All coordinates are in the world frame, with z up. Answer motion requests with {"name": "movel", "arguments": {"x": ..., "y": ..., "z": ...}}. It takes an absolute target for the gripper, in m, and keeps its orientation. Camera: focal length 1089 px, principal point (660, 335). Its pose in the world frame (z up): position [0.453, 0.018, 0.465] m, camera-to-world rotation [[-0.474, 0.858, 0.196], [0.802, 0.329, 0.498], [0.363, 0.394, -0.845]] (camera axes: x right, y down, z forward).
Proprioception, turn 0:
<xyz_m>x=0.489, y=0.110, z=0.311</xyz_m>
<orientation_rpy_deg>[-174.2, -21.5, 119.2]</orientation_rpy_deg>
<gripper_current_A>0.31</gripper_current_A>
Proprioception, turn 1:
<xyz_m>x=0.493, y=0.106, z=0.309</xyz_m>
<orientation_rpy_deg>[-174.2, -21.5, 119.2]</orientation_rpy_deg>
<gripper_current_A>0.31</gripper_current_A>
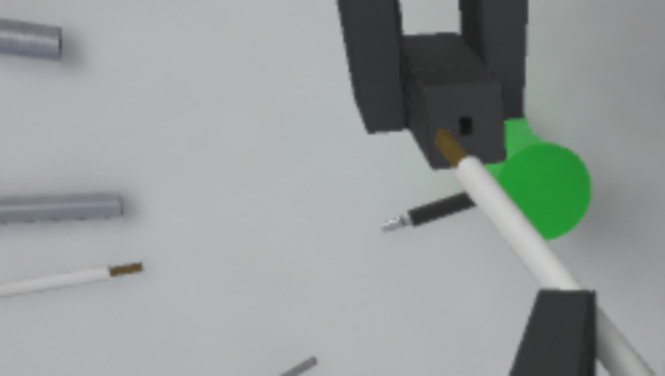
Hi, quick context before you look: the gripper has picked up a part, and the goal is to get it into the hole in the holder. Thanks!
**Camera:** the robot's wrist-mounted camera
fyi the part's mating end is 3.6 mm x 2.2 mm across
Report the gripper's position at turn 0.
x=0.489, y=0.110, z=0.311
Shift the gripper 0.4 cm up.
{"name": "movel", "arguments": {"x": 0.493, "y": 0.106, "z": 0.313}}
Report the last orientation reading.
[-174.2, -21.5, 119.2]
